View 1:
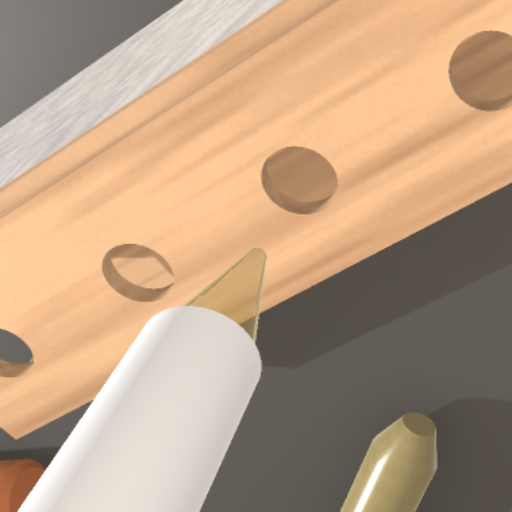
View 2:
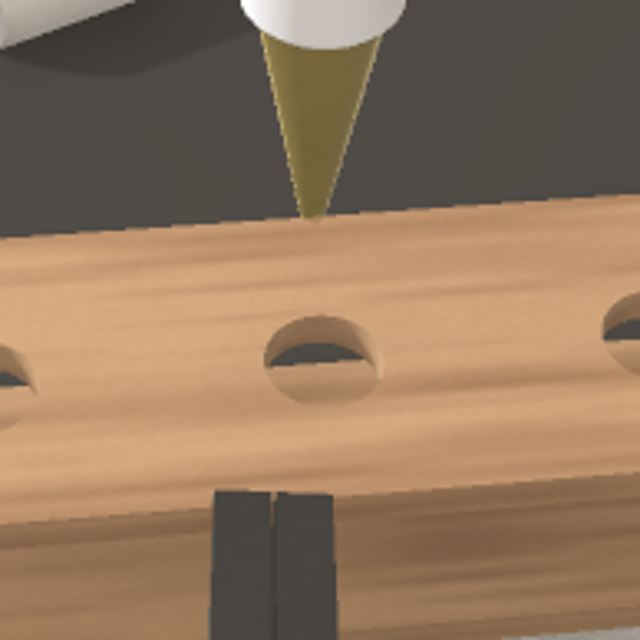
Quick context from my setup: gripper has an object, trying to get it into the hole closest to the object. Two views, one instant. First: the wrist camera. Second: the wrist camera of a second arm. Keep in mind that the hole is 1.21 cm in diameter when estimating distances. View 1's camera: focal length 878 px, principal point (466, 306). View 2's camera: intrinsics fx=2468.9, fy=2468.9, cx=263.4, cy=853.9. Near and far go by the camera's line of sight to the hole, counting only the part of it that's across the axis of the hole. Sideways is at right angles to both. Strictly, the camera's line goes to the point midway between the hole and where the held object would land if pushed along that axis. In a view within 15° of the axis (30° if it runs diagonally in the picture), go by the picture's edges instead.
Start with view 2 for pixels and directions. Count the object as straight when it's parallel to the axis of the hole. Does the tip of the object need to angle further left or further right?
Further left
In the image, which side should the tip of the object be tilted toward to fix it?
Left
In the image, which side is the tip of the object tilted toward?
Right
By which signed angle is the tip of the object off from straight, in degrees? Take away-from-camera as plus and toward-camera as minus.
-4°
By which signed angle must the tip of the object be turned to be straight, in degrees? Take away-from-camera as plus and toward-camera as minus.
+4°
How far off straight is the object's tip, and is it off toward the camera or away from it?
4°, toward the camera
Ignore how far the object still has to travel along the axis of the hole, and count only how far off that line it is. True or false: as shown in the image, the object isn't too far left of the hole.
False
